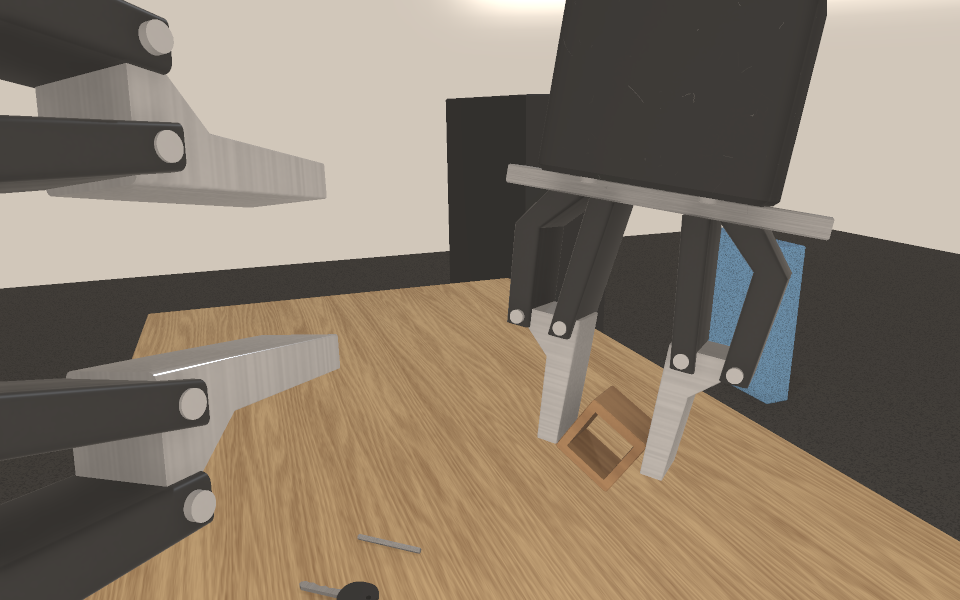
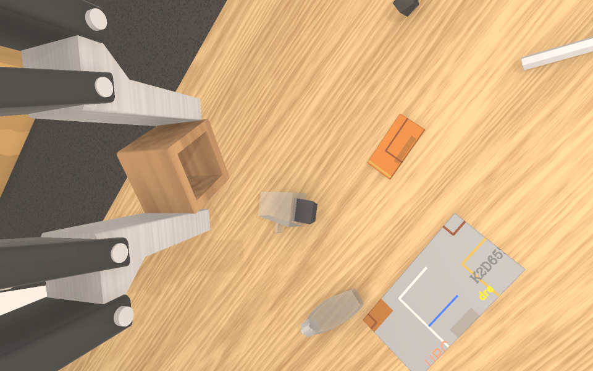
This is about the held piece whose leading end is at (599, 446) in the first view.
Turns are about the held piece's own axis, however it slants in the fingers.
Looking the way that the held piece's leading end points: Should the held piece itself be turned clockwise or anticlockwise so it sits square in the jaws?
Clockwise

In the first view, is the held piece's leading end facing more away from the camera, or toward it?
Toward

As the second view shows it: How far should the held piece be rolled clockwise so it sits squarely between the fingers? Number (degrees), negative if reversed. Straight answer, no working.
+26

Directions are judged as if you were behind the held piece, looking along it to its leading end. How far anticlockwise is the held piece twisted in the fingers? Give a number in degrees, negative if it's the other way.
+26

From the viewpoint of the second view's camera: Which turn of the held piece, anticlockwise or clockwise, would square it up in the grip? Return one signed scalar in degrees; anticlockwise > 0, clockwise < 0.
-26
